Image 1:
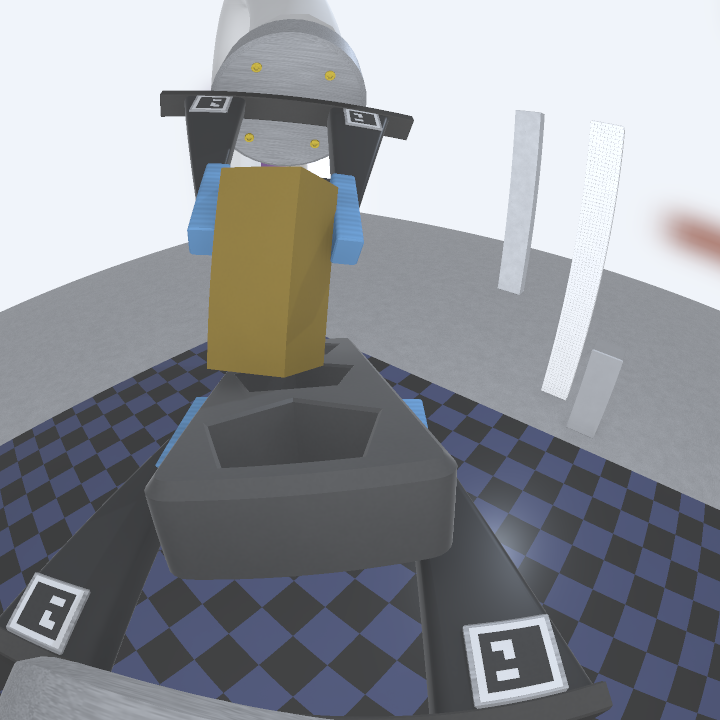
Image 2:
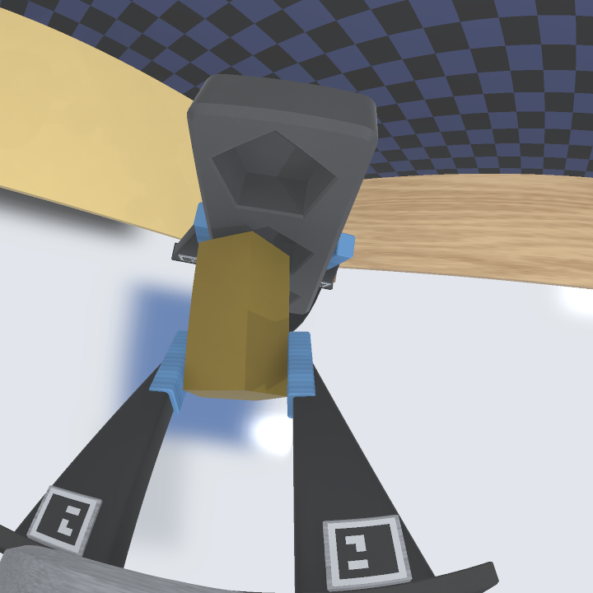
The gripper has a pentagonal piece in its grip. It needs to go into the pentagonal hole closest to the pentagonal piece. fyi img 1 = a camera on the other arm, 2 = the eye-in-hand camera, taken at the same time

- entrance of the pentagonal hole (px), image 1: (293, 374)
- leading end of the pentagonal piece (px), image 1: (261, 362)
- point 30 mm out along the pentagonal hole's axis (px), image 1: (286, 280)
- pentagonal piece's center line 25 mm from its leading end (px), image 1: (266, 285)
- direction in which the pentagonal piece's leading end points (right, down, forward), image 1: [-0.09, 0.98, 0.18]
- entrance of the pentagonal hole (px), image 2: (266, 253)
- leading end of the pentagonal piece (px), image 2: (242, 256)
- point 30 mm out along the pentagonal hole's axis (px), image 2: (254, 317)
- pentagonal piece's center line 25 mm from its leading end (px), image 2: (238, 310)
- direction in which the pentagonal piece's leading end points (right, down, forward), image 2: [-0.01, -0.92, 0.39]
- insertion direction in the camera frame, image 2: [0.13, -0.91, 0.39]
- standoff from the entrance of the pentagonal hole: 4.2 mm
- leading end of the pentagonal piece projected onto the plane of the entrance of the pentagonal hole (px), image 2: (244, 248)
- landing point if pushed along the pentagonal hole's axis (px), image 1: (263, 375)

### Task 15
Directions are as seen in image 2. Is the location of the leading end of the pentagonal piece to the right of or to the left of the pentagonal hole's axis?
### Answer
left

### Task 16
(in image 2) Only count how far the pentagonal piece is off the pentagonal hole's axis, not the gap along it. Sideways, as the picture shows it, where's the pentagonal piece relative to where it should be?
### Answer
Too far left

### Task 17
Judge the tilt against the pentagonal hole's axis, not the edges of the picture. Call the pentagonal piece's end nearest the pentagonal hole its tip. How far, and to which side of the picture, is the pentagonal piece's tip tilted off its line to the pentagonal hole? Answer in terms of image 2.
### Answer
8° to the left

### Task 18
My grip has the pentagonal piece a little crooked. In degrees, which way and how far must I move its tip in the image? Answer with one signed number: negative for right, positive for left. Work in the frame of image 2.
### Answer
-8°

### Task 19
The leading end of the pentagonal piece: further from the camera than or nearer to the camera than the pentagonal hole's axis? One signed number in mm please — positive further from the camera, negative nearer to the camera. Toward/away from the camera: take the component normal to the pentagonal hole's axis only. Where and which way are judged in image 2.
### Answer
-0.9

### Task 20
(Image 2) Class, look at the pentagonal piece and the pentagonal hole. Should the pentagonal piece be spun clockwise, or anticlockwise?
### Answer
anticlockwise

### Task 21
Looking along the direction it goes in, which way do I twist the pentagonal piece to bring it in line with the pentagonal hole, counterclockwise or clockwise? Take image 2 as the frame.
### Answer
Twist it 13° counterclockwise.
